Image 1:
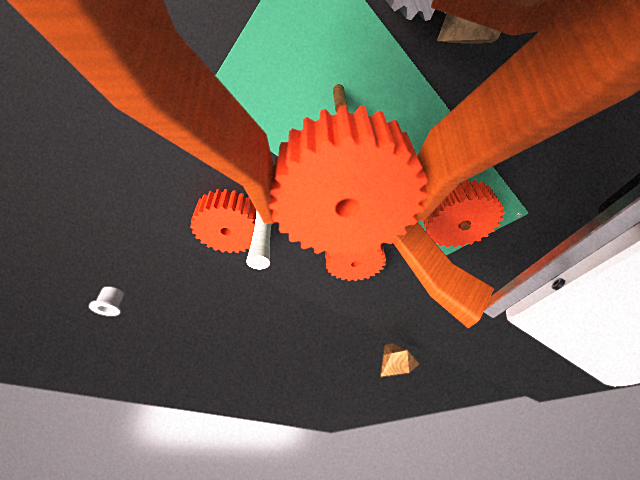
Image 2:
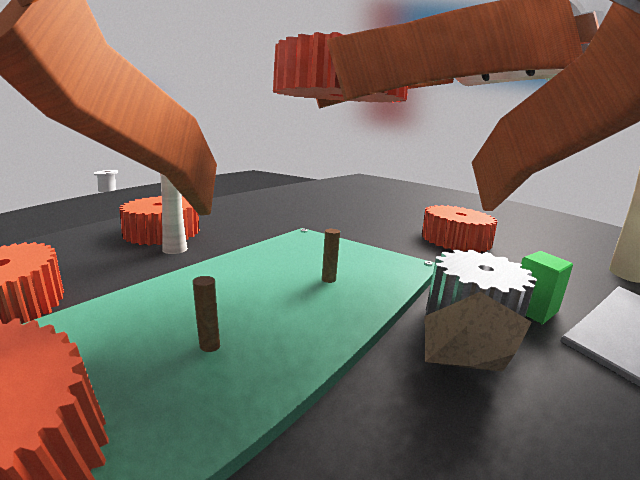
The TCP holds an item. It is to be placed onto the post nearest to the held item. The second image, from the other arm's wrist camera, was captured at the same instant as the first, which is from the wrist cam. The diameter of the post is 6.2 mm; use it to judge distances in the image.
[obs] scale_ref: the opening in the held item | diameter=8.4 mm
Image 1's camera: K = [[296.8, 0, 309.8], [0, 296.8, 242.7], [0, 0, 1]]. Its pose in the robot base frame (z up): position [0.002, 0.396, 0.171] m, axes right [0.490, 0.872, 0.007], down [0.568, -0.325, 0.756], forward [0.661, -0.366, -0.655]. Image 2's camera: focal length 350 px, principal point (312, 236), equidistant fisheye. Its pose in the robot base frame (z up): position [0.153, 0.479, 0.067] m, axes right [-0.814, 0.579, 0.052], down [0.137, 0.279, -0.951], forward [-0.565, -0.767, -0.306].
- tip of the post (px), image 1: (341, 108)
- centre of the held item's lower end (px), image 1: (343, 174)
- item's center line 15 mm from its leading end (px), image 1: (346, 201)
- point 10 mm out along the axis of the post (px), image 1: (343, 118)
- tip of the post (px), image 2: (332, 230)
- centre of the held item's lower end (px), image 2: (339, 95)
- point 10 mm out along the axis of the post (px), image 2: (334, 206)
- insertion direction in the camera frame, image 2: [-0.05, 0.95, 0.31]
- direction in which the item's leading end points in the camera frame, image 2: [-0.05, 0.95, 0.31]
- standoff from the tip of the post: 0.0531 m
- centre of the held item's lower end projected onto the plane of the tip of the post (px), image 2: (331, 228)
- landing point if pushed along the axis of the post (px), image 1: (334, 108)
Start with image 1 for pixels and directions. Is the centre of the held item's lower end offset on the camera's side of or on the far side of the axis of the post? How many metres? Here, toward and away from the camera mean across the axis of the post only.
camera's side, 0.0008 m
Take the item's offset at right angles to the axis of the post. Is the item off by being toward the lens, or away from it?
Toward the lens, 0.8 mm.
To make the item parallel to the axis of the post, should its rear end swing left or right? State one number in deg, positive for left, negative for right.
0.0
